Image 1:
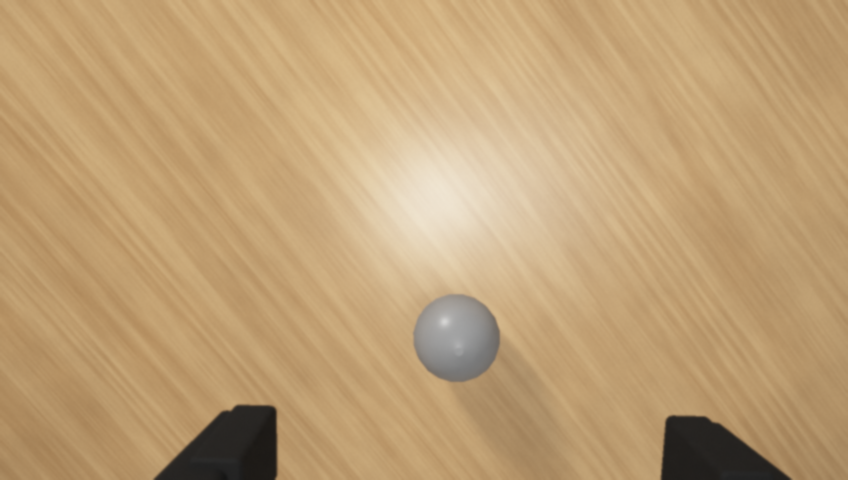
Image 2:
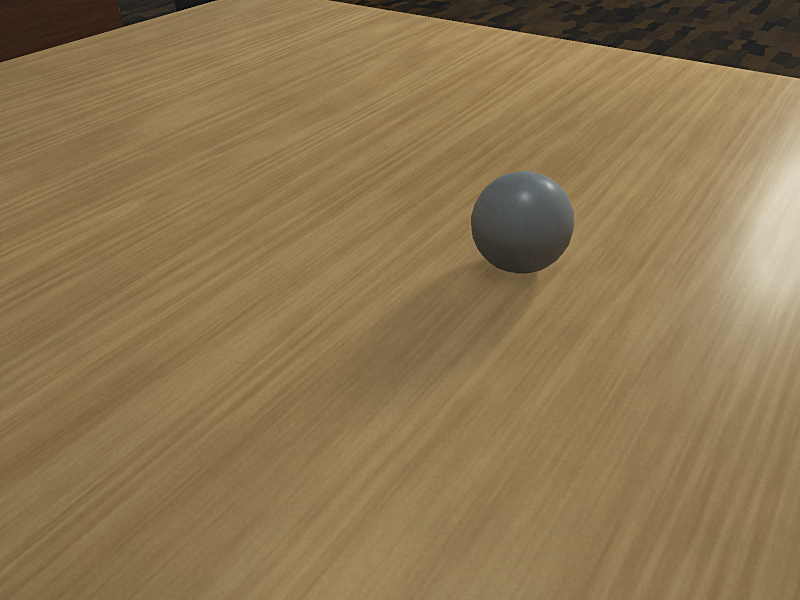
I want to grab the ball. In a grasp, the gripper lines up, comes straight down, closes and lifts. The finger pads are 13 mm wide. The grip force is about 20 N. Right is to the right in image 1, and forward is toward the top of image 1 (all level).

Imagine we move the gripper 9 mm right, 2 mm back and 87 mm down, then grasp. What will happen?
It's held firmly, and lifts cleanly.

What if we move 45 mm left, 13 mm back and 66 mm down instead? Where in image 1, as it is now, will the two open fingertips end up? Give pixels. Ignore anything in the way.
(199, 378) and (438, 384)

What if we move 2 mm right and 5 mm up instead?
(282, 453) and (682, 463)
